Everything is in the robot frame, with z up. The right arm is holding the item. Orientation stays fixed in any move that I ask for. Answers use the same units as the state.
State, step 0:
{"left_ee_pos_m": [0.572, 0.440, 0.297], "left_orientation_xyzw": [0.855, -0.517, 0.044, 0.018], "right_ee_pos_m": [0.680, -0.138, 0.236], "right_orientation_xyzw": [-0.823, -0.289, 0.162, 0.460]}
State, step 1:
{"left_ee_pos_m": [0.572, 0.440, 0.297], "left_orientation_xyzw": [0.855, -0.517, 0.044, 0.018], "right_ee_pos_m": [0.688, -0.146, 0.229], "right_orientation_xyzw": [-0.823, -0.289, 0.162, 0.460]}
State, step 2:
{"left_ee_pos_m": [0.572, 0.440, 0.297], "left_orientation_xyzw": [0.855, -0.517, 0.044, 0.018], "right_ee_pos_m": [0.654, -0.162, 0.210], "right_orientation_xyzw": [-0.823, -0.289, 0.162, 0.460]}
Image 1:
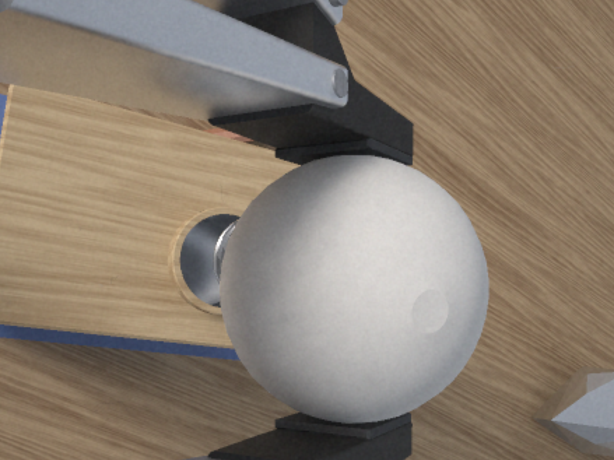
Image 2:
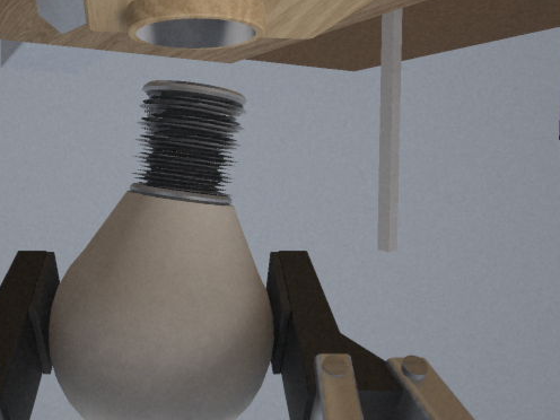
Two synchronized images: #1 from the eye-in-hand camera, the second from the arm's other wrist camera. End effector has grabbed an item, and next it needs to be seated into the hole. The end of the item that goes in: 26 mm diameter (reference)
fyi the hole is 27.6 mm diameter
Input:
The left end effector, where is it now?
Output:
[0.572, 0.440, 0.297]
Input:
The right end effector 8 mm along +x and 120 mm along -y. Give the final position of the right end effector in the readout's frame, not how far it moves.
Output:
[0.662, -0.282, 0.210]
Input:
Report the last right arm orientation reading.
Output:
[-0.823, -0.289, 0.162, 0.460]
